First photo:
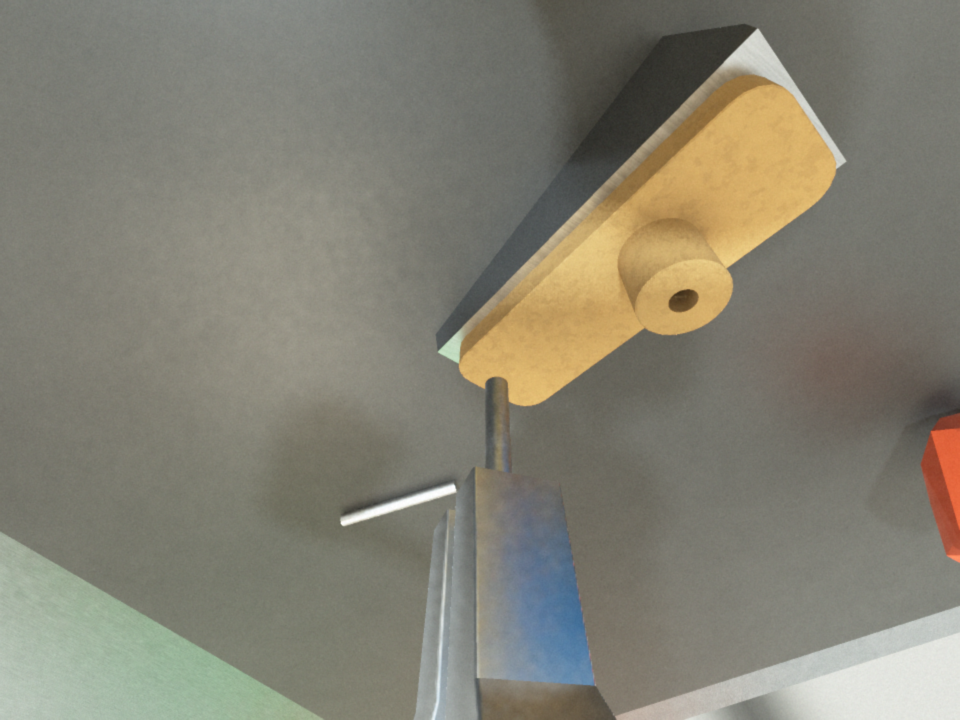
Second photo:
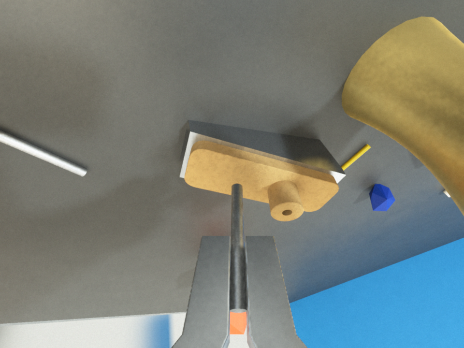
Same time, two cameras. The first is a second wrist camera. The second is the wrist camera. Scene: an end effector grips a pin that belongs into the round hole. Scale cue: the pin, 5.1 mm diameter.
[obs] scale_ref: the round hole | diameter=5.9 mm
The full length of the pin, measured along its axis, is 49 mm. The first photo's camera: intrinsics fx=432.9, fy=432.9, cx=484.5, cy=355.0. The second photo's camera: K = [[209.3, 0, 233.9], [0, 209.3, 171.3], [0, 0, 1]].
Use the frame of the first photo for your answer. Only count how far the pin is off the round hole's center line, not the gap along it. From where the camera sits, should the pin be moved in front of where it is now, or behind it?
in front
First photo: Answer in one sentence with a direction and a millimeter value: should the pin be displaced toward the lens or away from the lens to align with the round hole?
It should be displaced 5.0 mm toward the lens.
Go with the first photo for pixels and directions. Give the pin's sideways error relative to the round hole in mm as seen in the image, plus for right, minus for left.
-41.7 mm
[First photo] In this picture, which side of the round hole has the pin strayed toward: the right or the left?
It has strayed toward the left.
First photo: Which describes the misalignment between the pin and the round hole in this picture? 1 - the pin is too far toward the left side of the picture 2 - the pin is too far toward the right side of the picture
1
